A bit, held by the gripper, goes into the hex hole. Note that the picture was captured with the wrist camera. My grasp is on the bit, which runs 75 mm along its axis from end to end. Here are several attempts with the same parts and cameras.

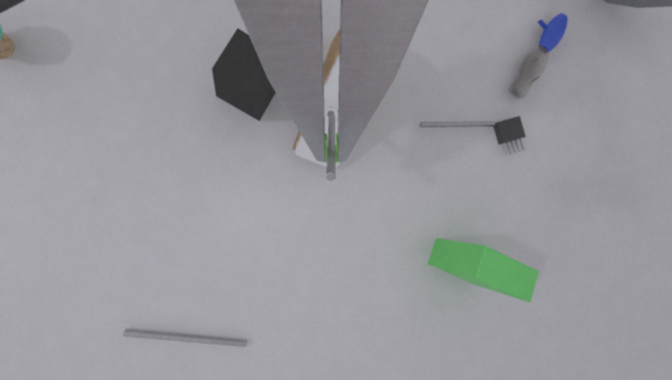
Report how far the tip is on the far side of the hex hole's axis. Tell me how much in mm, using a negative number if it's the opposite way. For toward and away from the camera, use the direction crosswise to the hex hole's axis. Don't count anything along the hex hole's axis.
-1.2

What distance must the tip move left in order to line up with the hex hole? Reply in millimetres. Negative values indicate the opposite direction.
0.6

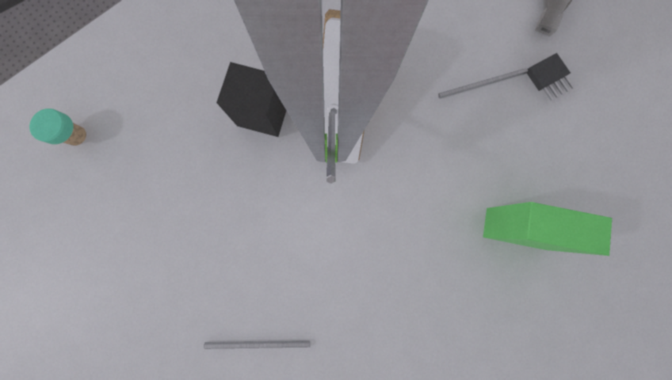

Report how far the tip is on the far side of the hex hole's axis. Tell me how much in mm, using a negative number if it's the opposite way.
-4.4

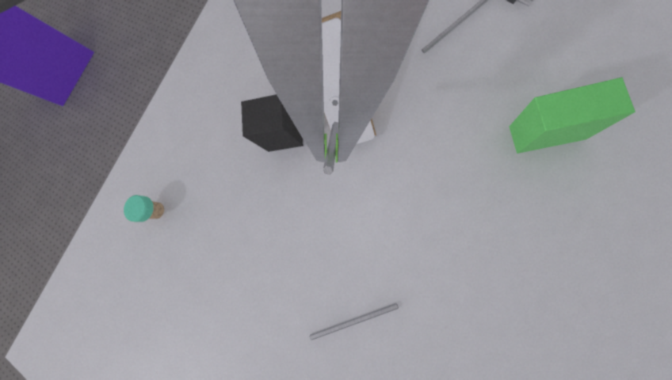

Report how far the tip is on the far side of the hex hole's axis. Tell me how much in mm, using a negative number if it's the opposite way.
-1.6

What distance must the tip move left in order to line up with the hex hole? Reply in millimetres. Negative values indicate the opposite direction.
1.1

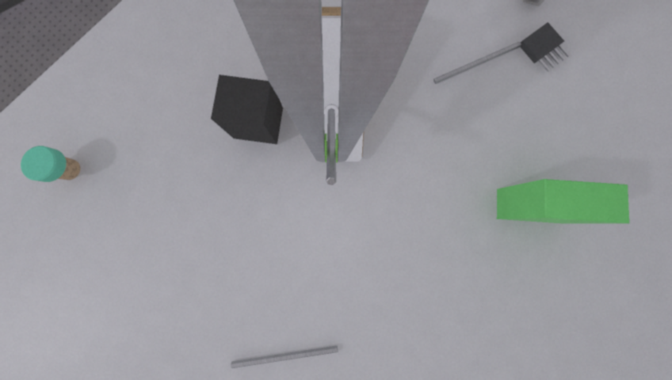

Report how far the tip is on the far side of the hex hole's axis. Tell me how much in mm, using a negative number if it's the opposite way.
-4.4

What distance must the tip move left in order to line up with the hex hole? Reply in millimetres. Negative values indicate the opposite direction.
0.0

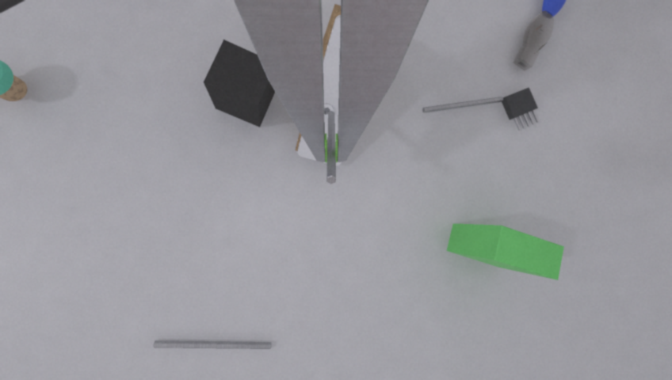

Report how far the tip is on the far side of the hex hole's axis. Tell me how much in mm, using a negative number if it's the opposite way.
-2.2

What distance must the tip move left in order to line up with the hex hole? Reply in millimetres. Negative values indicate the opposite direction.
3.0

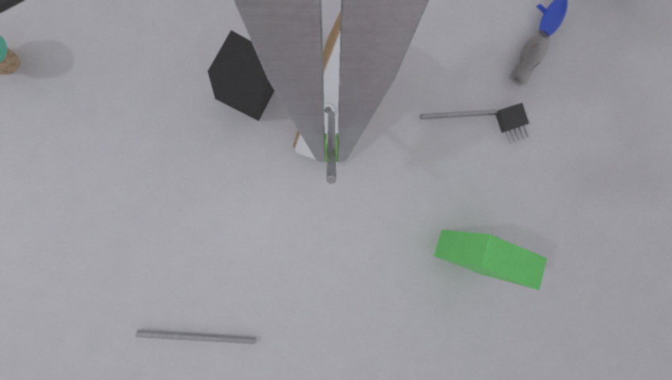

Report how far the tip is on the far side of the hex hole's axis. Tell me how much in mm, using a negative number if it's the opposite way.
-2.2

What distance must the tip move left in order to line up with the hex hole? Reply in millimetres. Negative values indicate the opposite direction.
2.1

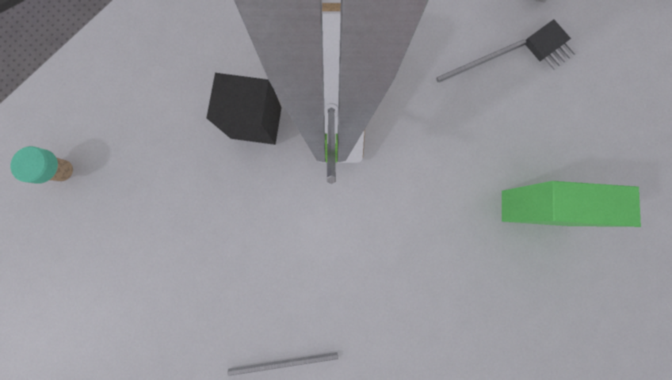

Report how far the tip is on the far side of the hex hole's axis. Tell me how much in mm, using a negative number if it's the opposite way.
0.0

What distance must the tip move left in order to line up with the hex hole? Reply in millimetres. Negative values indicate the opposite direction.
0.0

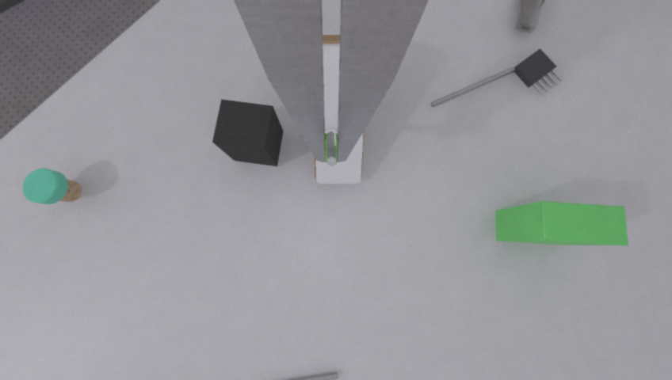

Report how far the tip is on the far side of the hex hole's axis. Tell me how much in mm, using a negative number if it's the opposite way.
-2.9

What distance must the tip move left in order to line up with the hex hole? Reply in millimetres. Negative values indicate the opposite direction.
-0.2
